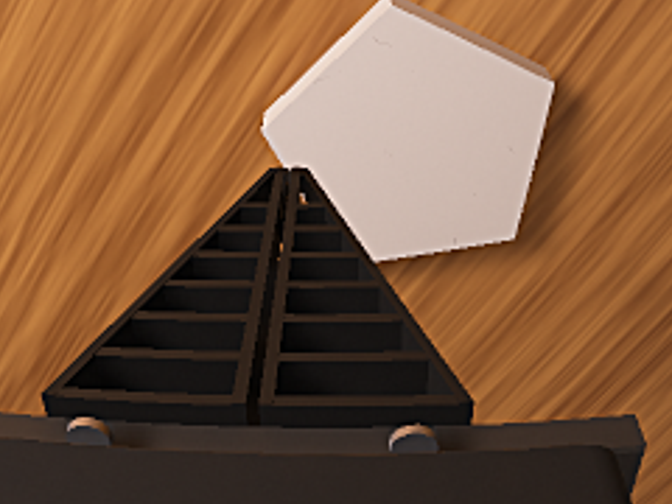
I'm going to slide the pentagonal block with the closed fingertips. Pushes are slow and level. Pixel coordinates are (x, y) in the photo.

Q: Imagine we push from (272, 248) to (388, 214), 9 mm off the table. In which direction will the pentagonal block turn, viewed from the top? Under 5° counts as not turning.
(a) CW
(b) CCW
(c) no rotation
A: b
